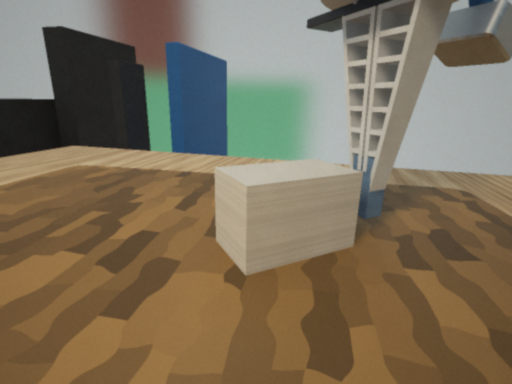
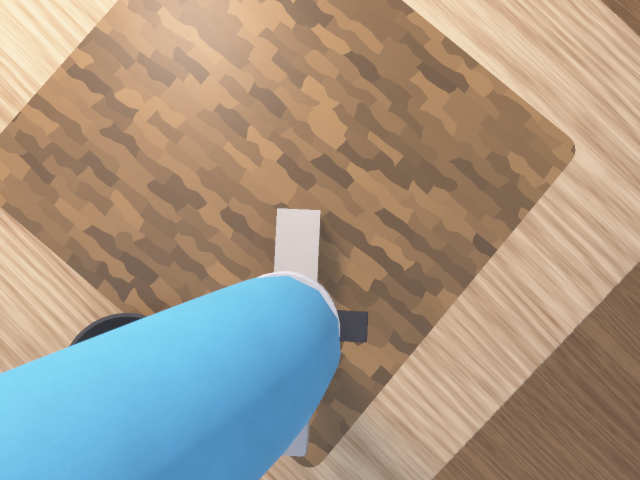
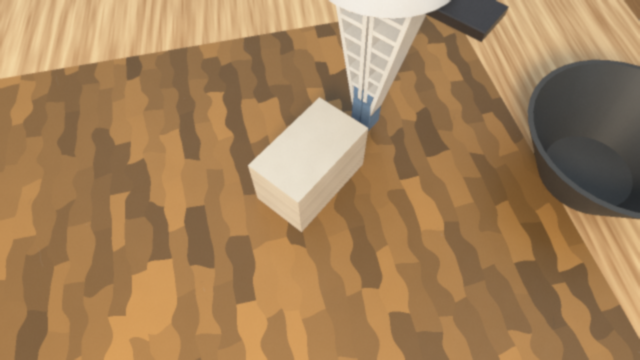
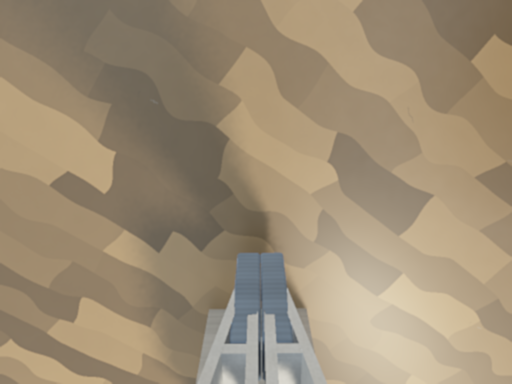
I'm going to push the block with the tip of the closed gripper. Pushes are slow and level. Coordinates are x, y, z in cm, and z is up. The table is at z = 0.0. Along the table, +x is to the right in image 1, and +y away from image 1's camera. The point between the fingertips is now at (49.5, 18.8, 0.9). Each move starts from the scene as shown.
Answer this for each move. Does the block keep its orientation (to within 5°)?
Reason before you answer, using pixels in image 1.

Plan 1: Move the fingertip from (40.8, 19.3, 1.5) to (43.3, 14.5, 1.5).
Center of mass: (285, 207)
Path: (236, 201) to (278, 232)
Looking along the push, its line passes 1.2 cm right of the center of mass.
Pushing on the right turns it counterclockwise.
Answer: No.

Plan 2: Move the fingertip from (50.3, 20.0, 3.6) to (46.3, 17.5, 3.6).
Center of mass: (285, 207)
Path: (375, 171) to (324, 178)
The line of the push goes through the center of mass.
That leaves almost no lever to turn it.
Answer: Yes.

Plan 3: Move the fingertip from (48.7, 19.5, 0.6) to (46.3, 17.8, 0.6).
Center of mass: (285, 207)
Path: (348, 214) to (319, 223)
The line of the push goes through the center of mass.
That leaves almost no lever to turn it.
Answer: Yes.

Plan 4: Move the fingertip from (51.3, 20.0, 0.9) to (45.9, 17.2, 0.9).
Center of mass: (285, 207)
Path: (383, 208) to (315, 222)
Looking along the push, its line passes 0.1 cm right of the center of mass.
That leaves almost no lever to turn it.
Answer: Yes.

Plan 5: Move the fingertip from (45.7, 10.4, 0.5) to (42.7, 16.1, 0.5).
Center of mass: (285, 207)
Path: (342, 297) to (264, 235)
Looking along the push, its line passes 1.0 cm left of the center of mass.
Pushing on the left turns it clockwise.
Answer: No.

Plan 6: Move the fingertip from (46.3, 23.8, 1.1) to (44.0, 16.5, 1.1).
Center of mass: (285, 207)
Path: (305, 189) to (287, 223)
Looking along the push, its line passes 0.1 cm left of the center of mass.
The fingertip meets that side 44° from head-on, so it slides along it, and the force ends up left of the center of mass.
That turns it clockwise.
Answer: No.
